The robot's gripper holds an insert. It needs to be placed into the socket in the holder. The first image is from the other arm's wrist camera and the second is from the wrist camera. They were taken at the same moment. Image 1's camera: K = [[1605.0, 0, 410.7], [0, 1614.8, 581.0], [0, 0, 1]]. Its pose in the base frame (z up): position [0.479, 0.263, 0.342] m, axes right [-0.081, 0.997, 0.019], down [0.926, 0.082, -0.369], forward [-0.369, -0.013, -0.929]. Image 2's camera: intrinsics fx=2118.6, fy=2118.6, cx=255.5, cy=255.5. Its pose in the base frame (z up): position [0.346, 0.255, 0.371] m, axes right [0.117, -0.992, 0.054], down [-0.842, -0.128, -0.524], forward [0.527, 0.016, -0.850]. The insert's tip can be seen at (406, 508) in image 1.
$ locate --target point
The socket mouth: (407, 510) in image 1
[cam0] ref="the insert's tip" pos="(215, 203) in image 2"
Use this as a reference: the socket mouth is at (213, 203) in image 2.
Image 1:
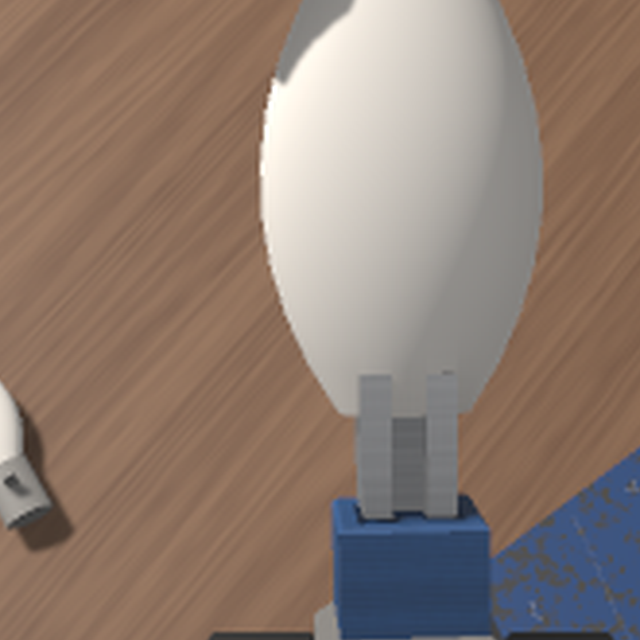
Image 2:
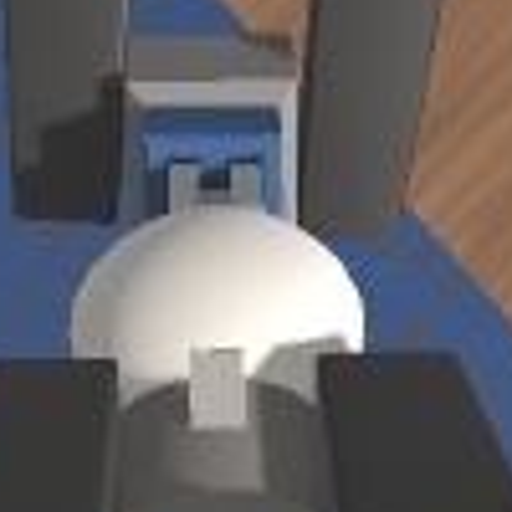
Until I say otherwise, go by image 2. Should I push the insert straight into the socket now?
Yes. It's lined up and straight, so slide it straight in.
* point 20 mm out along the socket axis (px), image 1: (404, 220)
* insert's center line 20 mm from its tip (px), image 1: (403, 218)
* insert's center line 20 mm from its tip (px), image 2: (216, 308)
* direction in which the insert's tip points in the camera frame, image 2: [-0.02, -0.37, 0.93]
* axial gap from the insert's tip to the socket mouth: 0.2 mm
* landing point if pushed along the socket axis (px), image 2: (215, 203)
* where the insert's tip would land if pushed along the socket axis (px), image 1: (406, 510)
